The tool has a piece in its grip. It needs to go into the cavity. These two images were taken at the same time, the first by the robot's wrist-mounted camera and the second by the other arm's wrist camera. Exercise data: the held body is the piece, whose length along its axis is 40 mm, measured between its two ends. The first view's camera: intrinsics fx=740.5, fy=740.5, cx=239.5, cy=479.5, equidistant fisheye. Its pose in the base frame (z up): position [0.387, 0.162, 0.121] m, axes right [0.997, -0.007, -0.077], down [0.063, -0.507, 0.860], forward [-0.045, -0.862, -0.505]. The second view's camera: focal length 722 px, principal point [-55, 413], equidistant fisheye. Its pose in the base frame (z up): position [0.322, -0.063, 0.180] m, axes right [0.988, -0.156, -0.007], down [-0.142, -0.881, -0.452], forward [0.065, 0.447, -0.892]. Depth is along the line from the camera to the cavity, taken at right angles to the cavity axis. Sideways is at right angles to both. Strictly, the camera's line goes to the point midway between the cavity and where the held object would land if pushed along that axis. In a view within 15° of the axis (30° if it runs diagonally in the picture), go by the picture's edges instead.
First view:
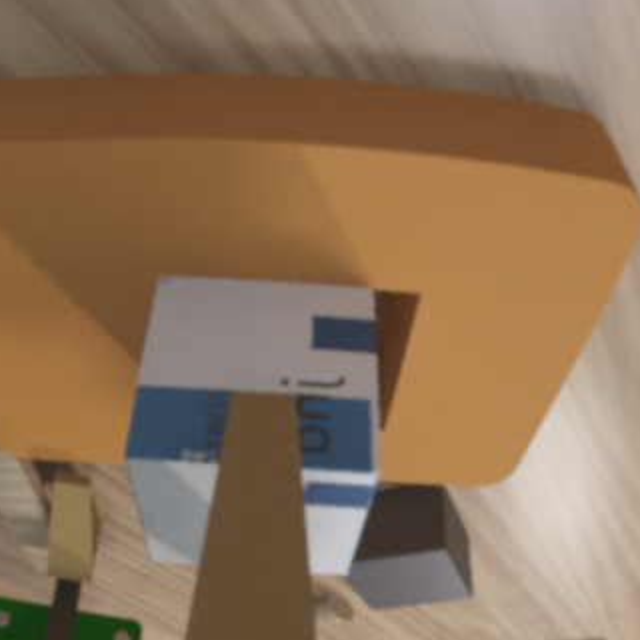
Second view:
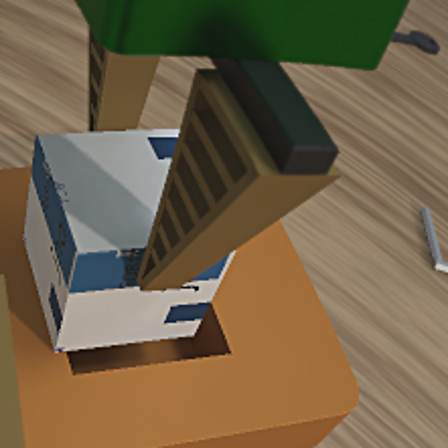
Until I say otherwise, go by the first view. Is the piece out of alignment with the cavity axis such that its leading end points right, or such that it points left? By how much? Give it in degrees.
0 degrees
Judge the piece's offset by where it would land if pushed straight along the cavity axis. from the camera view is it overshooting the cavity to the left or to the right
to the left
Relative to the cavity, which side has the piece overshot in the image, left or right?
Left
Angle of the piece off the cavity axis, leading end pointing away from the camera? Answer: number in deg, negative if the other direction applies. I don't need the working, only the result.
0
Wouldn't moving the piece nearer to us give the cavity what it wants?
No
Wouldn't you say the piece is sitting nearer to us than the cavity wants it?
Yes
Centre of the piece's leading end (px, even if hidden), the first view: [263, 348]
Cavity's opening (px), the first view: [293, 362]
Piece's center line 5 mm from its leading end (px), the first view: [262, 367]
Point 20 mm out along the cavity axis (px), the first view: [289, 442]
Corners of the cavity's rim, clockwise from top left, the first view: [175, 277], [421, 293], [384, 430], [190, 418]
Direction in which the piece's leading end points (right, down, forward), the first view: [0.08, -0.86, 0.50]
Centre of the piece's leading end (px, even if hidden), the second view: [106, 285]
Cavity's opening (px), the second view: [131, 294]
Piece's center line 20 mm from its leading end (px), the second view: [120, 238]
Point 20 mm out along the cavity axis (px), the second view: [147, 248]
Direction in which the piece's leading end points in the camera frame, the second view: [0.01, 0.45, 0.89]
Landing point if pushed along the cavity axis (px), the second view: [106, 285]
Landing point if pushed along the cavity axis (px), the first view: [263, 348]
